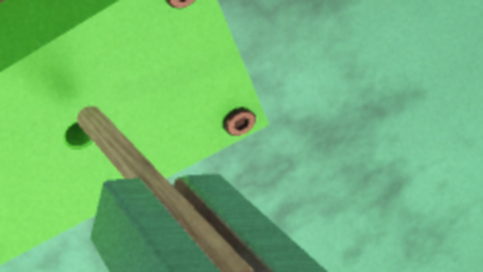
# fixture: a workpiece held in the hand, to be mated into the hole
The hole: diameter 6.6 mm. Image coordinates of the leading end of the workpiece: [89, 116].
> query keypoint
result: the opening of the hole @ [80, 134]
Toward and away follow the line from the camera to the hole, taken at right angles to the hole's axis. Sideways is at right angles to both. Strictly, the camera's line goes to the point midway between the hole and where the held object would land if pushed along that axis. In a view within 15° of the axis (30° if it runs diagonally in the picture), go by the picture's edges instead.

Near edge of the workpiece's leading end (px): [82, 108]
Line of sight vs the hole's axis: 36 deg
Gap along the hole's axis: 6.6 mm
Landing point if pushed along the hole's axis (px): [78, 103]
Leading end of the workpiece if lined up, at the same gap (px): [91, 148]
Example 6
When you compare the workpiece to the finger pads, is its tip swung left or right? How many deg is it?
5 deg right
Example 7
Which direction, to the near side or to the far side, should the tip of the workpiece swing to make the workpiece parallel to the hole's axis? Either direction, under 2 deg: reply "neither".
Near side
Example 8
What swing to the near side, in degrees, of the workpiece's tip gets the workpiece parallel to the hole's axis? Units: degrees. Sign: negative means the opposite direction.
7
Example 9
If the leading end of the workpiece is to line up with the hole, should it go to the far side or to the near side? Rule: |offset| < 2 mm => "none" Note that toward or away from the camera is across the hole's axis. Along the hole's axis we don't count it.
Far side
